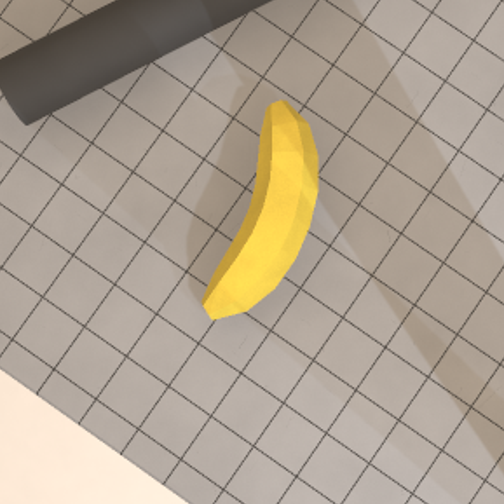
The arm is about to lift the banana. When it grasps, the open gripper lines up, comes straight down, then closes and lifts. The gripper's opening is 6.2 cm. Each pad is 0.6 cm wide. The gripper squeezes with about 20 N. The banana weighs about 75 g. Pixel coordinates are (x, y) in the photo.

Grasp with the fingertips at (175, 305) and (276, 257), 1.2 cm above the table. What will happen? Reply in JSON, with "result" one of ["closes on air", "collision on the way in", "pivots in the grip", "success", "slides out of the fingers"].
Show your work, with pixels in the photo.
Way in: a finger hits the banana at (283, 242).
Answer: {"result": "collision on the way in"}
